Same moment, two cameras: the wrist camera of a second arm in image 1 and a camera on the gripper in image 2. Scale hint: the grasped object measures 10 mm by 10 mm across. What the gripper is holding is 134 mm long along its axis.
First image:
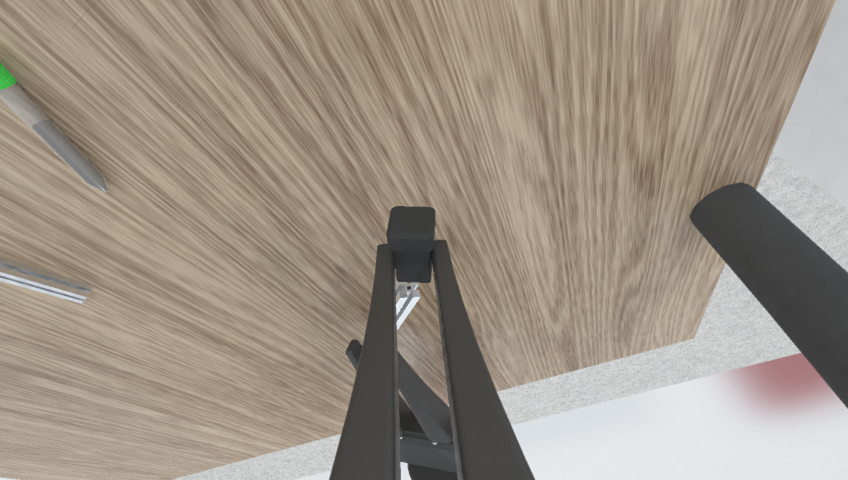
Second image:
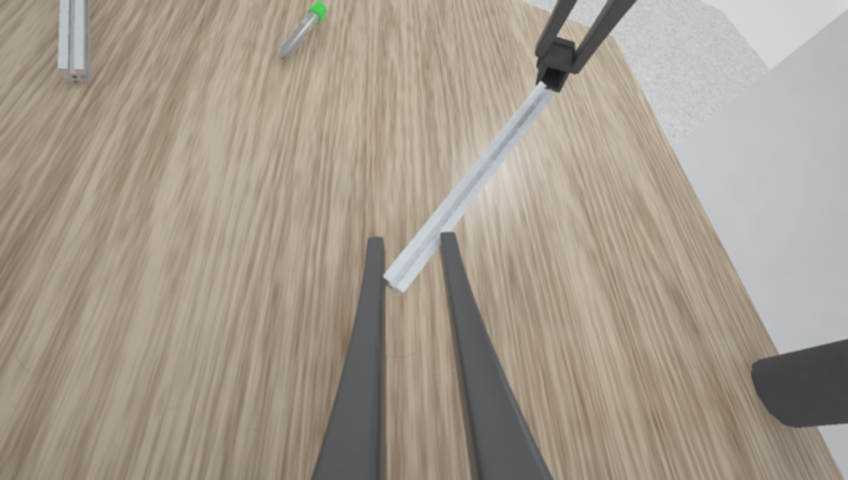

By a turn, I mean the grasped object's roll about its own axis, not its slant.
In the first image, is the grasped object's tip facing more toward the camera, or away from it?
toward

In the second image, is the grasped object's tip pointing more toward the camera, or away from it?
away

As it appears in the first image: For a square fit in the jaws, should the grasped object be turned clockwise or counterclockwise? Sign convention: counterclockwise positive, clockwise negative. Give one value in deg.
-20

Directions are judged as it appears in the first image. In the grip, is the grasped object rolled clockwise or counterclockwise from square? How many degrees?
counterclockwise, 20°

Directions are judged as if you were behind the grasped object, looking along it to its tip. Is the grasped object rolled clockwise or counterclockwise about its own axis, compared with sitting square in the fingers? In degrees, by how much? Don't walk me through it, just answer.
clockwise, 20°
